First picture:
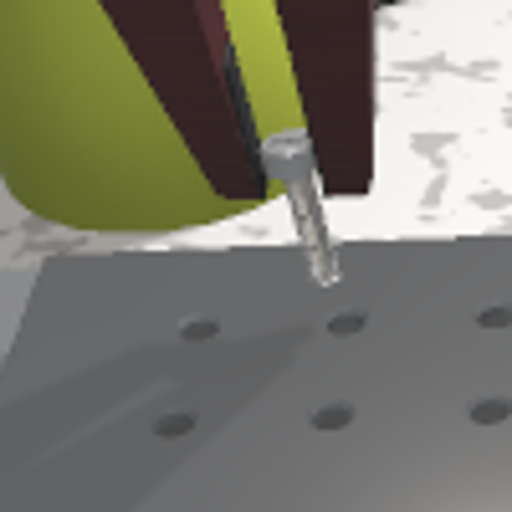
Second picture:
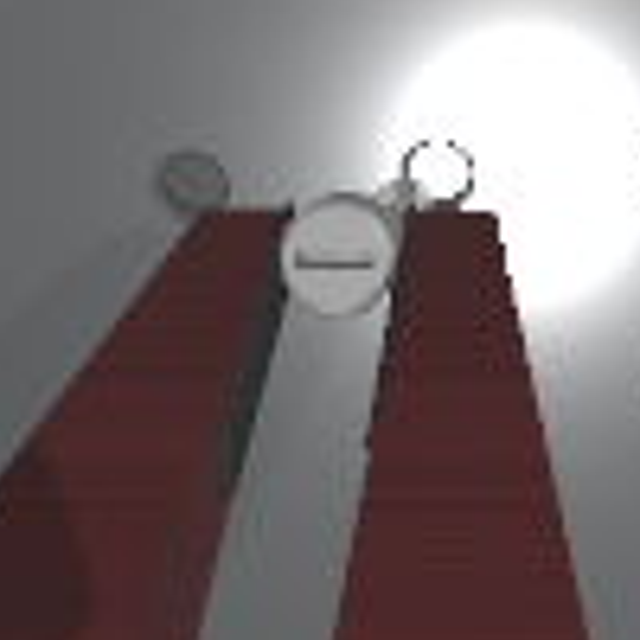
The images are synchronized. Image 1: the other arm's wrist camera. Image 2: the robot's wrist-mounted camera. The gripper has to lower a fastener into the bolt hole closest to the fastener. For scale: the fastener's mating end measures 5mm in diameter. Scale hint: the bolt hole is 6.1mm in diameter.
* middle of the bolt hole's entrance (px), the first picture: (345, 321)
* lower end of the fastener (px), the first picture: (326, 280)
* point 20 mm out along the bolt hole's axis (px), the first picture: (329, 218)
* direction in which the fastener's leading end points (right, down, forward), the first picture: [0.18, 0.84, 0.51]
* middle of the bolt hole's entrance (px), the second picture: (437, 176)
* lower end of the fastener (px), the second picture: (407, 201)
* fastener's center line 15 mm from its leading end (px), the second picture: (366, 235)
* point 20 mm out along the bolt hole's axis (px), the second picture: (417, 242)
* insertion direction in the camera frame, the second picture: [0.00, -0.21, 0.98]
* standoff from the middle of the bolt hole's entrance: 8.2 mm
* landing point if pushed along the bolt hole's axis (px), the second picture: (415, 176)
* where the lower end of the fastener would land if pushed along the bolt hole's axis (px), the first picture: (332, 321)

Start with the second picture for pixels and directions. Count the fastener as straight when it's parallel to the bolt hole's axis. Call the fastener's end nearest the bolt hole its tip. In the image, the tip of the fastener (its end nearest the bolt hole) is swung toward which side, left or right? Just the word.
right
